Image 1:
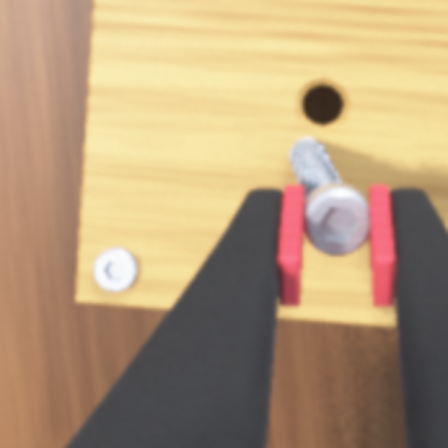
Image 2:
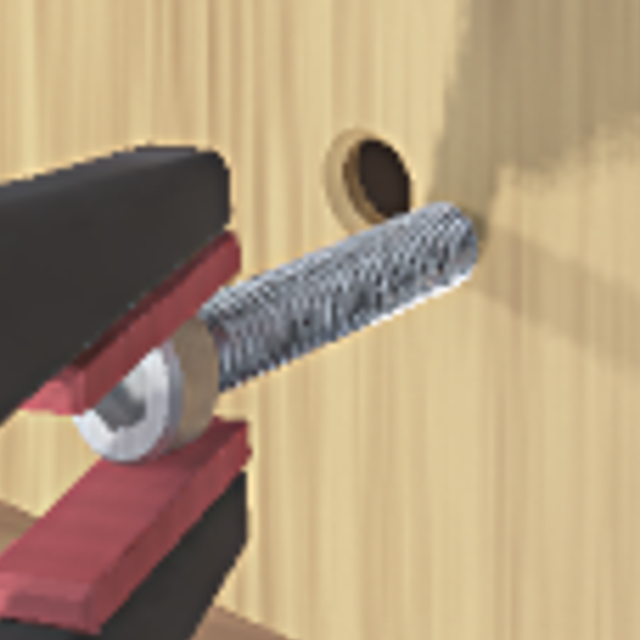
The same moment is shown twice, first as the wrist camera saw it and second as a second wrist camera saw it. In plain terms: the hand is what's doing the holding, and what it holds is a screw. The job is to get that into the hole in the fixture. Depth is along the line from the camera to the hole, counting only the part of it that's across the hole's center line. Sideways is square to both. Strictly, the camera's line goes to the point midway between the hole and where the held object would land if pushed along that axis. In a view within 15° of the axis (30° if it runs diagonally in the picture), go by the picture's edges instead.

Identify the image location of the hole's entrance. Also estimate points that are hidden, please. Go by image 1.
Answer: (322, 106)
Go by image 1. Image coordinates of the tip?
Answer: (307, 154)
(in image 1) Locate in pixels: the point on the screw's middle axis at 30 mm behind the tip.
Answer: (337, 221)
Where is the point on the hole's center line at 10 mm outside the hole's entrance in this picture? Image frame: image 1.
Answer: (321, 115)
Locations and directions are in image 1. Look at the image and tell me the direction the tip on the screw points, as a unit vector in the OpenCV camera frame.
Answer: [-0.14, -0.19, 0.97]
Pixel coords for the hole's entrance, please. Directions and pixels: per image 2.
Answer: (368, 187)
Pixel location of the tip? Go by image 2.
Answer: (447, 242)
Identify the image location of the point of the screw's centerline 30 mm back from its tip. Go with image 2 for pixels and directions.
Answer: (133, 379)
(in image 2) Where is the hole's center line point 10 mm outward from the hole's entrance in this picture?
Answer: (263, 243)
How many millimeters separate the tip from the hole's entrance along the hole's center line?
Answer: 0.5 mm
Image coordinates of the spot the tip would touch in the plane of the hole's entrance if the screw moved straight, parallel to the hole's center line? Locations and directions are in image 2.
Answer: (452, 239)
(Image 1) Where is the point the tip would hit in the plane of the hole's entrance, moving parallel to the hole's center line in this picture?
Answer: (307, 154)
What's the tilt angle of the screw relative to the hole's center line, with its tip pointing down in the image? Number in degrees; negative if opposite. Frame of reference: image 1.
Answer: -5
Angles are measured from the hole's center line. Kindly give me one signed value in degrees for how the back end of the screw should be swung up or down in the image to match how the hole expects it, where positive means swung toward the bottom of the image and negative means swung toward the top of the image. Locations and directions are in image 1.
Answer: -5°
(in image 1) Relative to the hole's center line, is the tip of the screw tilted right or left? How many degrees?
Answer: Left, 8 degrees
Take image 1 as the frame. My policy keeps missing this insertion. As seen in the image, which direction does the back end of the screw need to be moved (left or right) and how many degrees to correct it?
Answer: Left, 8 degrees
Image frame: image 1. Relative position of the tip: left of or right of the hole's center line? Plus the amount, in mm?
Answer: Left, 2.1 mm
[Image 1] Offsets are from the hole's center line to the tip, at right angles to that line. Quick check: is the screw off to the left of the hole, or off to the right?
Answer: It's off to the left.
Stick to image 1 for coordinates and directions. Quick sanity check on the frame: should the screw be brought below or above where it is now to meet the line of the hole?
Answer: Above
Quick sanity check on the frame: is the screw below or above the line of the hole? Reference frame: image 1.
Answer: Below
